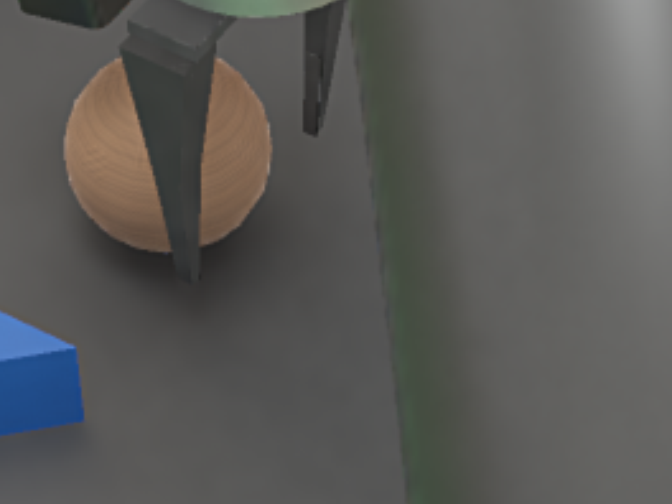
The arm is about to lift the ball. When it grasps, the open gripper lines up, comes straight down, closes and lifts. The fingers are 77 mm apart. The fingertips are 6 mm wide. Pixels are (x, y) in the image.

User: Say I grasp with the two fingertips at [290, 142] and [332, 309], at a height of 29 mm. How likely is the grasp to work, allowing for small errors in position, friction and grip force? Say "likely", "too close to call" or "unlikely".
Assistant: unlikely
